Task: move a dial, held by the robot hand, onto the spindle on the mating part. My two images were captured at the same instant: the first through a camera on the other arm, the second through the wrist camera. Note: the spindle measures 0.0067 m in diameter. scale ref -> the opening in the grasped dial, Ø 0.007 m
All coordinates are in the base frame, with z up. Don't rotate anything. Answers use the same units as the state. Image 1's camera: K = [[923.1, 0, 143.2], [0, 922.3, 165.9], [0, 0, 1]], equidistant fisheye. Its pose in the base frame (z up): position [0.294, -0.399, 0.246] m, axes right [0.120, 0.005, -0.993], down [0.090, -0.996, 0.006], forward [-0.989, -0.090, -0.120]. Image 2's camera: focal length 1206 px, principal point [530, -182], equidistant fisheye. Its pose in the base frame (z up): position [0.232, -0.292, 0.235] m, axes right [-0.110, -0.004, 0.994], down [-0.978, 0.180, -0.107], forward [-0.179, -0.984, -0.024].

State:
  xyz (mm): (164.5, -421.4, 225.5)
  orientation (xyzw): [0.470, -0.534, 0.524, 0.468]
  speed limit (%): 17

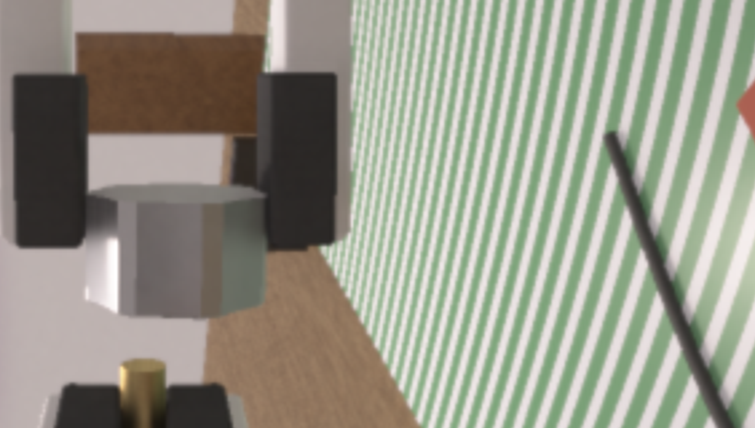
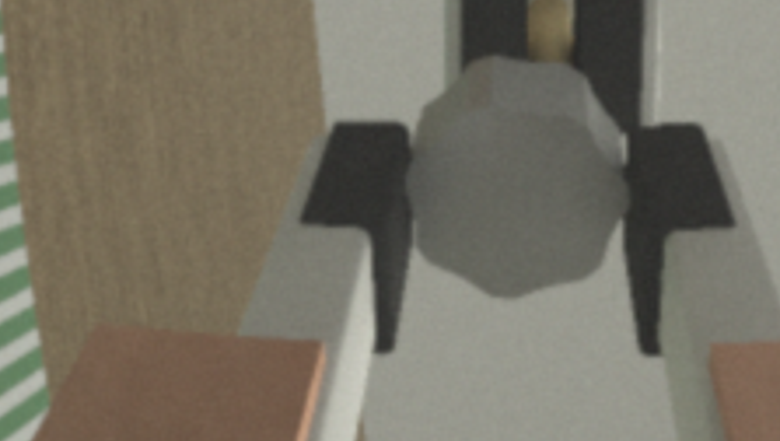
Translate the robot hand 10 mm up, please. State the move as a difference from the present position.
(0.0, 0.0, 10.0)
